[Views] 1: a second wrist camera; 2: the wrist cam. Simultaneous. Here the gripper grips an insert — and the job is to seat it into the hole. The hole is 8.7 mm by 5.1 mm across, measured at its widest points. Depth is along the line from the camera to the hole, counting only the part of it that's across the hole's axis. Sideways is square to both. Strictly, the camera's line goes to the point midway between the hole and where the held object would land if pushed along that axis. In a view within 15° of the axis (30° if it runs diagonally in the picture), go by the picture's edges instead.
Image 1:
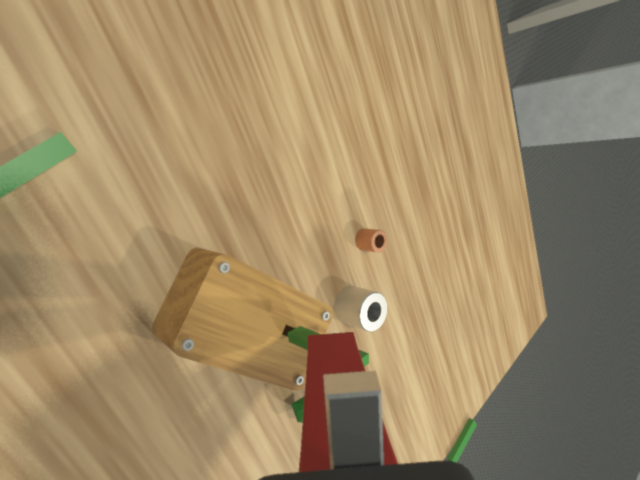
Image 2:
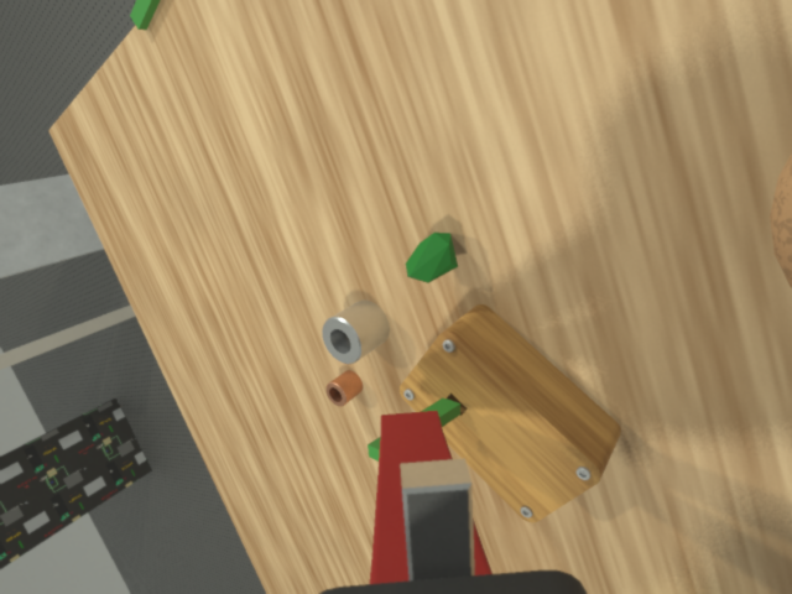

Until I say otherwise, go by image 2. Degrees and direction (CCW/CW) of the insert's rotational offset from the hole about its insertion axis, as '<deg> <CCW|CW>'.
39.2 CCW
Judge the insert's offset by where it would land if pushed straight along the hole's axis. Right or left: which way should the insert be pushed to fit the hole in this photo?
It should be pushed to the right.
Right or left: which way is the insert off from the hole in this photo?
It's off to the left.
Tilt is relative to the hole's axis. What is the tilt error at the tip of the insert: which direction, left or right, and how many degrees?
Right, 9.1°
